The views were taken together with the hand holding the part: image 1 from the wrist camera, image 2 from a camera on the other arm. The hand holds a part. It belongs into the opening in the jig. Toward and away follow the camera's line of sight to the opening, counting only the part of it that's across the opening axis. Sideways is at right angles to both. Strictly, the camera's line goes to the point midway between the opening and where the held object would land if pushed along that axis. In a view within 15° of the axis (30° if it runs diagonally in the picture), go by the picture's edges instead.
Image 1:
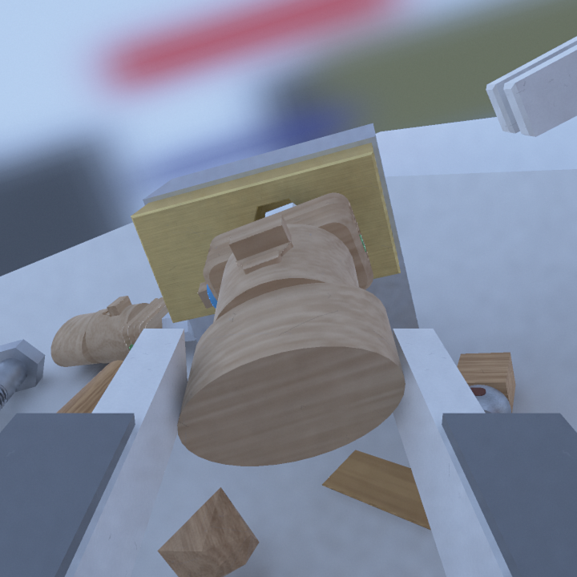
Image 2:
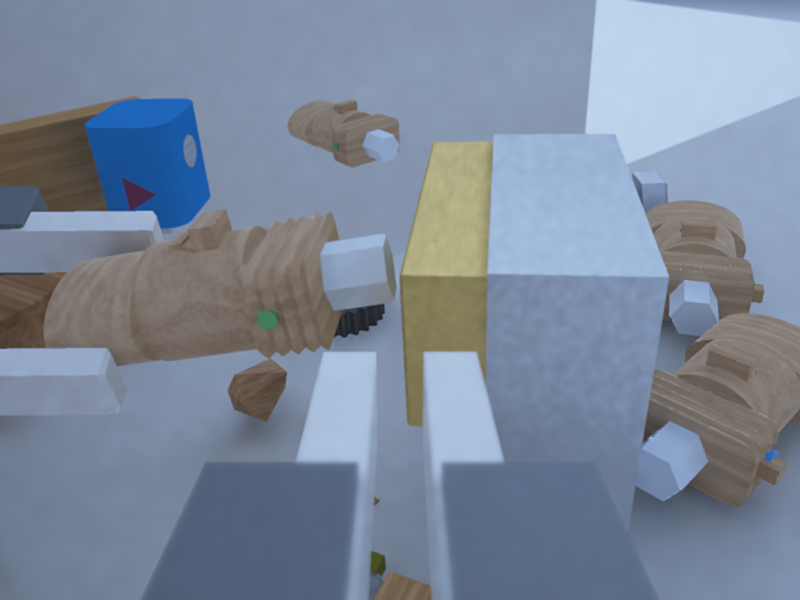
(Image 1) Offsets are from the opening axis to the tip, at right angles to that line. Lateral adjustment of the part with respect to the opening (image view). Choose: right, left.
Left
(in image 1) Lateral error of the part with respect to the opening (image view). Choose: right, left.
Right
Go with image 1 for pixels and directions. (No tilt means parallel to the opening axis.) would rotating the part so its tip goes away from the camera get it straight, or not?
yes
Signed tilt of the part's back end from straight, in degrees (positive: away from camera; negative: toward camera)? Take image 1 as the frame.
+4°
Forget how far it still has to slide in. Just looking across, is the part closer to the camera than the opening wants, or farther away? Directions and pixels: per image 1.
closer
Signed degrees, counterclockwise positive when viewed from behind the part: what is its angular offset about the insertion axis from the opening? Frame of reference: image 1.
+5
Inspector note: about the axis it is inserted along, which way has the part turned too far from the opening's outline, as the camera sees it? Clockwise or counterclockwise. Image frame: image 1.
counterclockwise
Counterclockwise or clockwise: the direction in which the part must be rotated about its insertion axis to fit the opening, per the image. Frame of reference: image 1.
clockwise
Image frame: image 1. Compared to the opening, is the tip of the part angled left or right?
Left.
